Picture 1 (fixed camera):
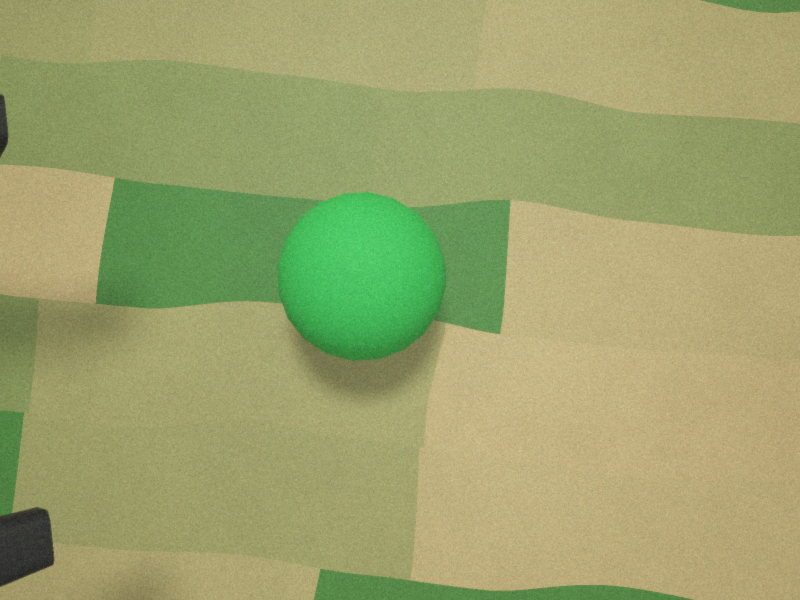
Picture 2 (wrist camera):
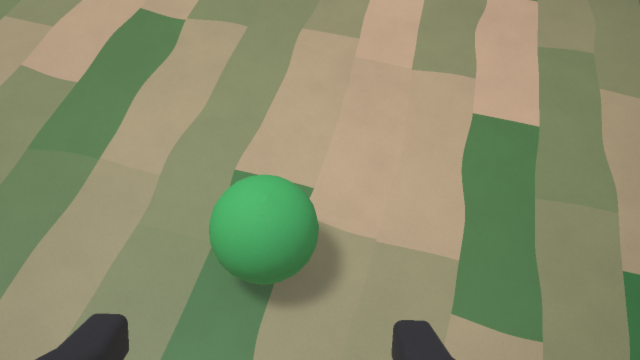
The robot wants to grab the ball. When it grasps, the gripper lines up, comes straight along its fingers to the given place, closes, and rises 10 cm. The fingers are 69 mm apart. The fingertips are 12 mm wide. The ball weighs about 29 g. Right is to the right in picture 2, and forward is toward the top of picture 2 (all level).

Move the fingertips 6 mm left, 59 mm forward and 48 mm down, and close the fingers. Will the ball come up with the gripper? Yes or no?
Yes

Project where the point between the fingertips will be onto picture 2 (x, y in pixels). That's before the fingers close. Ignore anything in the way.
(261, 234)

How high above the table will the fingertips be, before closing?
26 mm
